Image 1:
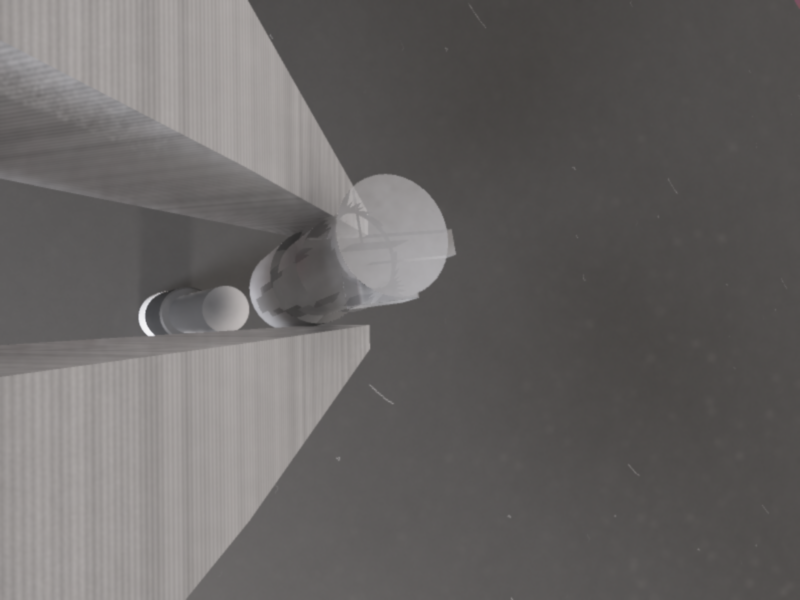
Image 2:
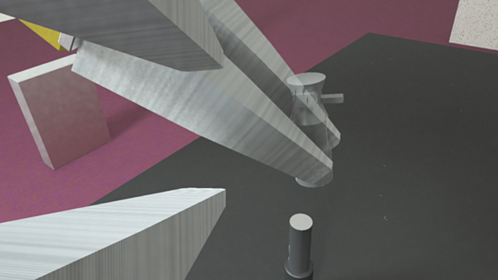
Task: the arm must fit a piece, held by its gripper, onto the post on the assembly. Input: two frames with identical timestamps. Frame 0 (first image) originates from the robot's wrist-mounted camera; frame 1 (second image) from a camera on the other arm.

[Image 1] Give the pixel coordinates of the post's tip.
(226, 309)
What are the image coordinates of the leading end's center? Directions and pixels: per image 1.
(291, 290)
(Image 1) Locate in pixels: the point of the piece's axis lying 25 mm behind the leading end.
(327, 270)
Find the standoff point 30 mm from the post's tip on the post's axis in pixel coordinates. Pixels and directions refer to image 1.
(268, 304)
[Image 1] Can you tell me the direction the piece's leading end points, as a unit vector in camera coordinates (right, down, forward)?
[-0.46, 0.13, 0.88]
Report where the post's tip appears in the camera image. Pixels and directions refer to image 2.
(301, 221)
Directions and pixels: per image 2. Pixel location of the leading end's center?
(314, 177)
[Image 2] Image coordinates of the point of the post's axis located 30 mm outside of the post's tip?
(302, 180)
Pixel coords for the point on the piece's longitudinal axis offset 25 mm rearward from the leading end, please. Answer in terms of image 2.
(310, 134)
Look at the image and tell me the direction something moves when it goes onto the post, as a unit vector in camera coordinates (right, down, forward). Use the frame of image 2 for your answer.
[0.05, 0.83, 0.55]
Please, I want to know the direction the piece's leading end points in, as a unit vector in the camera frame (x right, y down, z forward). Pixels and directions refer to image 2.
[0.15, 0.89, 0.44]
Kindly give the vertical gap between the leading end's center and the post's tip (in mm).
30.7
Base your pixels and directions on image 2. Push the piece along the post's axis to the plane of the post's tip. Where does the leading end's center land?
(311, 219)
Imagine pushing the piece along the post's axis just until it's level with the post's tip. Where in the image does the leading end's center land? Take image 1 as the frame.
(244, 297)
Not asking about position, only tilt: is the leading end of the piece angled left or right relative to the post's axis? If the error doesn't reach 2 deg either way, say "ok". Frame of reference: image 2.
Right
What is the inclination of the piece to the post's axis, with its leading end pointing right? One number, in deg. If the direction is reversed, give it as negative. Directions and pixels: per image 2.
7
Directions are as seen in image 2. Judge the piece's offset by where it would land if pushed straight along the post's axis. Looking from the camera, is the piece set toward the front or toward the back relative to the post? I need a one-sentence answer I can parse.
It is set toward the back.
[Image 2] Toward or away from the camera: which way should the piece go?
Toward the camera
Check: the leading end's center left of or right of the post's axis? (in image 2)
Right
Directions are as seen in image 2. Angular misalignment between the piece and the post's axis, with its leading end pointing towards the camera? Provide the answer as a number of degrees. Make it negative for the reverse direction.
6
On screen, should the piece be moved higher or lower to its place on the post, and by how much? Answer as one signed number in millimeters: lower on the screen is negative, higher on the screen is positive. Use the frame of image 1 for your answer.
-2.5 mm
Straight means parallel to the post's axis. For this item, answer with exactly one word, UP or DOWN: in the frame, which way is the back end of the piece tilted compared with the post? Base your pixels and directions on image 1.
UP
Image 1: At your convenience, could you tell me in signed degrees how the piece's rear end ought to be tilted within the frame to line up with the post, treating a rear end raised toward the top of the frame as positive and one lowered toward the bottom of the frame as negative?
-6°
